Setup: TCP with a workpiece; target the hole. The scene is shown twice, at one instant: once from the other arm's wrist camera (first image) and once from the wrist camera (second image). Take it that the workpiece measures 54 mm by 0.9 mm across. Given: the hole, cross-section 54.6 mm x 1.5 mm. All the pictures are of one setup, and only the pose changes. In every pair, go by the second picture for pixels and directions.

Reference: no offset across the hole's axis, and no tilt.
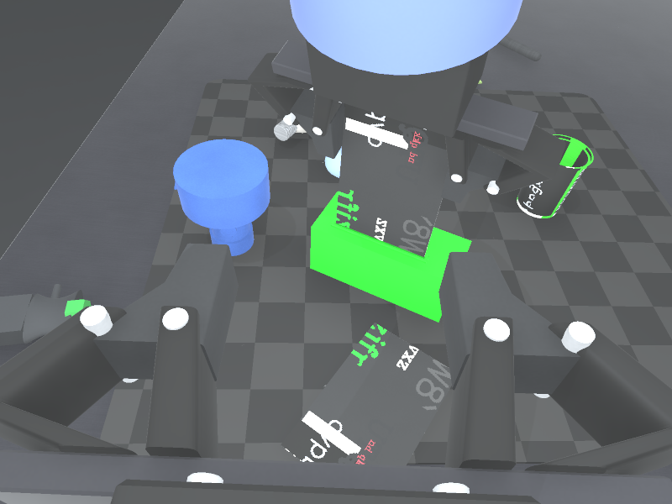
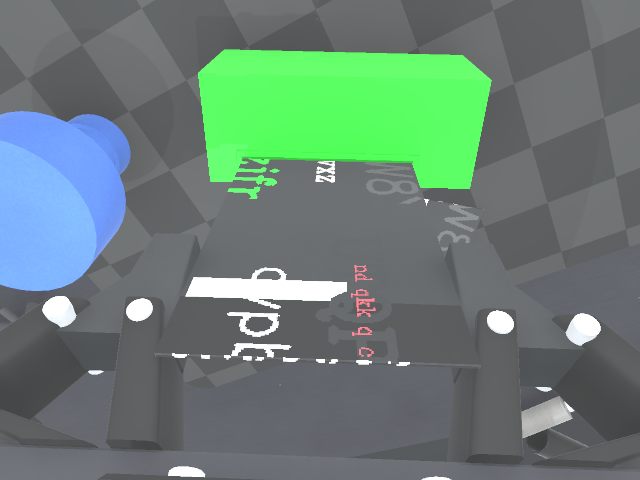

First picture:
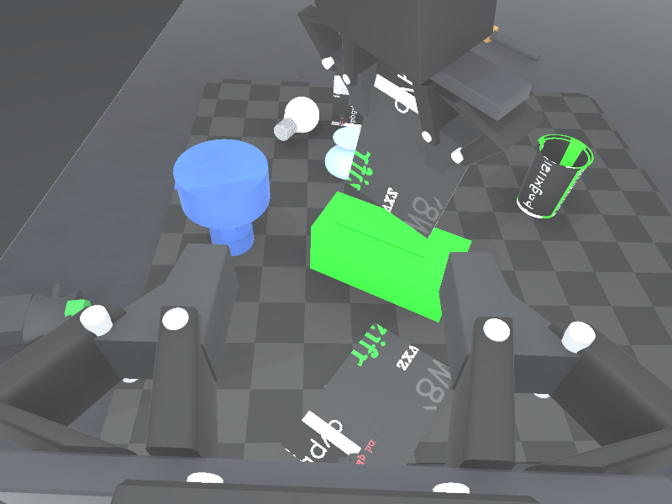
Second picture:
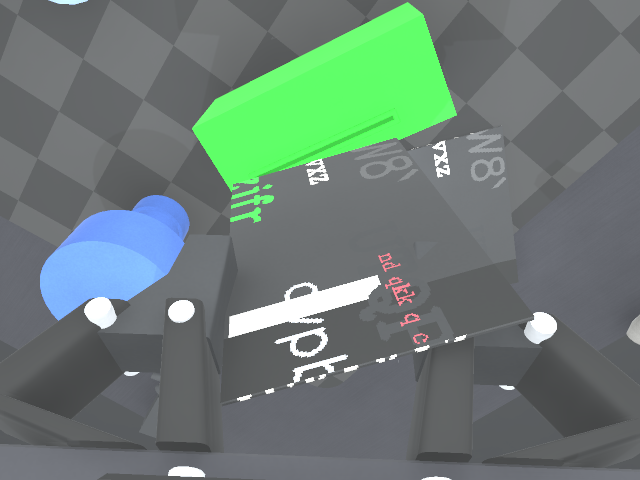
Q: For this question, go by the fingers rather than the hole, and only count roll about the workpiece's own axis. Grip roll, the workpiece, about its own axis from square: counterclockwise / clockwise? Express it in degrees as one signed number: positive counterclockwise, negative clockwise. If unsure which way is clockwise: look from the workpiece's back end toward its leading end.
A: 15

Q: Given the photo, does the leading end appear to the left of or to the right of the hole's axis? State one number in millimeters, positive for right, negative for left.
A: -2.1

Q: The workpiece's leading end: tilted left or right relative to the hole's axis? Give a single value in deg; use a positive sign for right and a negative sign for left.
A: -9

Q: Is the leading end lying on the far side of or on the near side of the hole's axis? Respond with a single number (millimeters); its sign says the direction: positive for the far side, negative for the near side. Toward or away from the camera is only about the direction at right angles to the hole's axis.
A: -3.5

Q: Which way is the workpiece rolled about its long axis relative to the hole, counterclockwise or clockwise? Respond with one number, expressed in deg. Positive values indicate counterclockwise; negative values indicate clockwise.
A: -12

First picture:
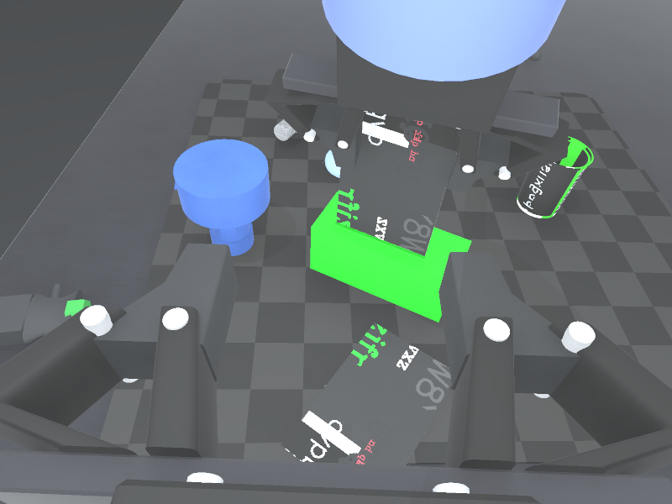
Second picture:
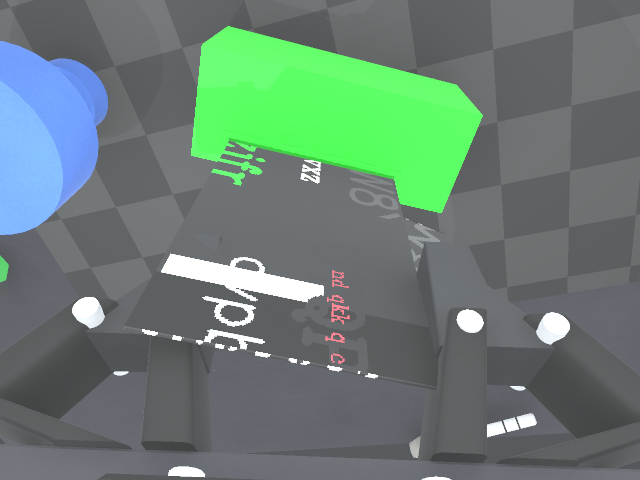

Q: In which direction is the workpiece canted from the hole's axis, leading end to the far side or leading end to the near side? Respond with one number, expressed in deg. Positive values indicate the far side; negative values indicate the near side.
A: 0

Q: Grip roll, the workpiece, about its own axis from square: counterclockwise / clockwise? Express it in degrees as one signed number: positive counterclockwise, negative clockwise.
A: -12

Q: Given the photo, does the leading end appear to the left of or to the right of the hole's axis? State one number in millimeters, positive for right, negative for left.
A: 0.2

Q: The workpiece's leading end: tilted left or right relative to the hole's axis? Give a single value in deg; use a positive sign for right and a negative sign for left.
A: 0

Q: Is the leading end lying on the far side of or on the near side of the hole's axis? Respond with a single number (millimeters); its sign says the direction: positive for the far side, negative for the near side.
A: 0.1

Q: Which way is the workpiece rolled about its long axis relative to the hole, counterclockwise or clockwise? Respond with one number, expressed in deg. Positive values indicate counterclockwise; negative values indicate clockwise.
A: 0

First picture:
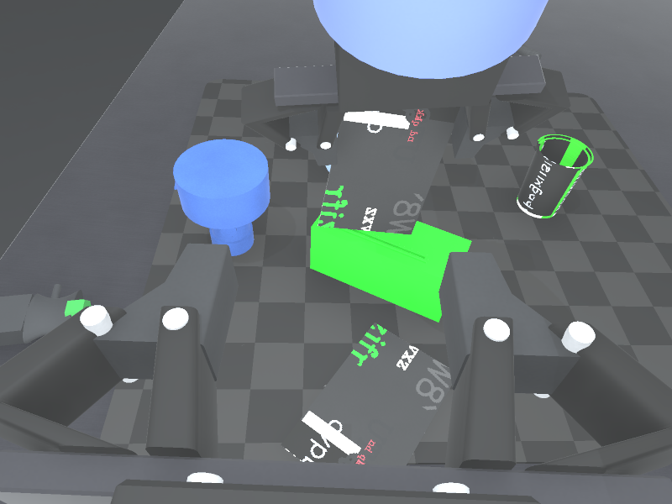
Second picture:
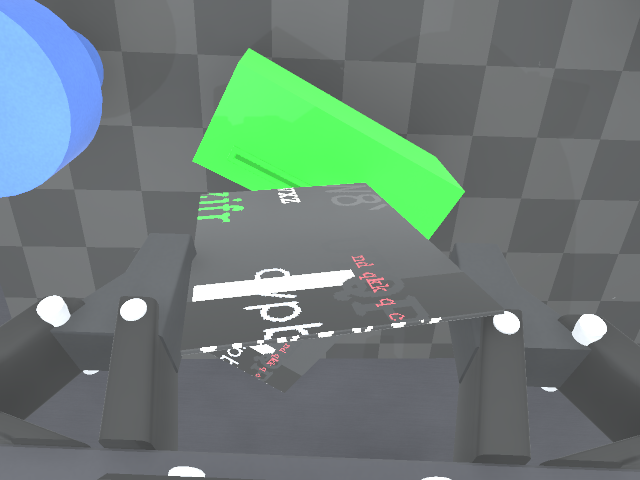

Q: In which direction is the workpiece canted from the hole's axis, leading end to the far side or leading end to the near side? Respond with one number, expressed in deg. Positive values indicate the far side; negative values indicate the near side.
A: 6

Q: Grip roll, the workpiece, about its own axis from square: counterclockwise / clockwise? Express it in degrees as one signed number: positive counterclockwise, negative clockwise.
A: 2

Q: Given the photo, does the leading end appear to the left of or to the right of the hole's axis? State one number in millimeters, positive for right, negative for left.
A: -7.8

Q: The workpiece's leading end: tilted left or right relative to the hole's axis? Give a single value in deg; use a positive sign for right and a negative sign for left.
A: -8

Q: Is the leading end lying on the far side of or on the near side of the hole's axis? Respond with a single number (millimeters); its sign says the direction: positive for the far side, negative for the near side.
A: -3.4

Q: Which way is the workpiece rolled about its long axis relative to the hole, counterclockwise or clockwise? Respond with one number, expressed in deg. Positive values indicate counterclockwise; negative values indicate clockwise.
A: 30
